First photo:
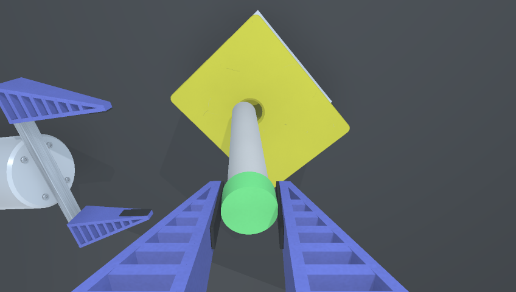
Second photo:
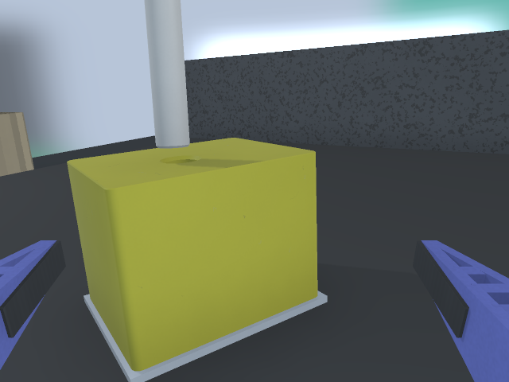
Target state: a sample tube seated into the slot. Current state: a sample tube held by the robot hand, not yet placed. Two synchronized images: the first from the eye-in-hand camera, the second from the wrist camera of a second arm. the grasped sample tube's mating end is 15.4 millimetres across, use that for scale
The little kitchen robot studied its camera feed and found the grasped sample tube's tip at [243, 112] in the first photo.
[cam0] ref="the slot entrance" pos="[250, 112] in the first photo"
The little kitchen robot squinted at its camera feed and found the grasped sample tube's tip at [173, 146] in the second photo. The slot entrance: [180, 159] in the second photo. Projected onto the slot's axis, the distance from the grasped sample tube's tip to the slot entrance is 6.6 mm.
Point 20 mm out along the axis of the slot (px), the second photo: [176, 116]
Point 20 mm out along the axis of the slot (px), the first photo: [249, 121]
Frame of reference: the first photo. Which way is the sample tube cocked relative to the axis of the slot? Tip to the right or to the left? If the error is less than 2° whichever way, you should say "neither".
Left
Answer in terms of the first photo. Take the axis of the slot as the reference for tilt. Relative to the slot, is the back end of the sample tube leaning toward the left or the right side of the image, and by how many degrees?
Toward the right side, 4 degrees
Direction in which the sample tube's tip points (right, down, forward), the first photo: [-0.07, -0.40, 0.91]
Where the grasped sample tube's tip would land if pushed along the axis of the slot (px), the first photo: [244, 110]
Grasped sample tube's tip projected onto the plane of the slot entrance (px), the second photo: [174, 161]
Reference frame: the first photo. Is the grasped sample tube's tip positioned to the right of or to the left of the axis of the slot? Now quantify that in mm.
Left, 4.2 mm
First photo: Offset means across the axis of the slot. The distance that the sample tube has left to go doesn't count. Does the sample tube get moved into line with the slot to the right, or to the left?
right
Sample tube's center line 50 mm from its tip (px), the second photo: [164, 32]
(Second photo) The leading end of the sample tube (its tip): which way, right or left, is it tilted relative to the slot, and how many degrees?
Left, 2°
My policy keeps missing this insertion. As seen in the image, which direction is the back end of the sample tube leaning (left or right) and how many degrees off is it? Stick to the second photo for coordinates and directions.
Right, 2 degrees
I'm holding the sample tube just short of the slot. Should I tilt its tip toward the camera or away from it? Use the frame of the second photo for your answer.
Away from the camera.
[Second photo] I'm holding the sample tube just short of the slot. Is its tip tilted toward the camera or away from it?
Toward the camera.
